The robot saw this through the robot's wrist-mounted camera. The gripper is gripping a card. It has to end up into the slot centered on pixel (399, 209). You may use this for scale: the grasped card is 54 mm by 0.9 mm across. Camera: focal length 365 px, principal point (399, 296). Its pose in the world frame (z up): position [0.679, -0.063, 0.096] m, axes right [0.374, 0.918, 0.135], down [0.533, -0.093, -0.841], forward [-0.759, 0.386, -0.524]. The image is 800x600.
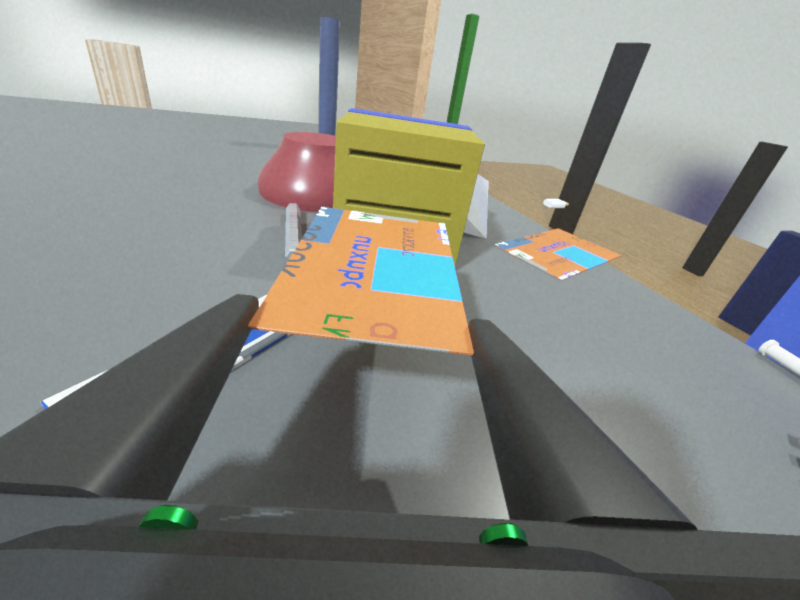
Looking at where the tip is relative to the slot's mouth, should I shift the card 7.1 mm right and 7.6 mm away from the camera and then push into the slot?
Yes. It's already straight, so go ahead.
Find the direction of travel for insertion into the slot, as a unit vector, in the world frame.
[-0.92, 0.39, 0.00]
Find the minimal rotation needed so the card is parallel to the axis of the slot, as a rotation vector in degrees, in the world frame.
[0, 0, 0]
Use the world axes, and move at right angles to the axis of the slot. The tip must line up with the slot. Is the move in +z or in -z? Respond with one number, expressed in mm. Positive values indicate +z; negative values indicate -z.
-7.3
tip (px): (383, 216)
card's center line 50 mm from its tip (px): (374, 270)
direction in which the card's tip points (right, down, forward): [0.02, -0.53, 0.85]
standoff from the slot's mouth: 34.2 mm
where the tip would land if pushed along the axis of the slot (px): (386, 193)
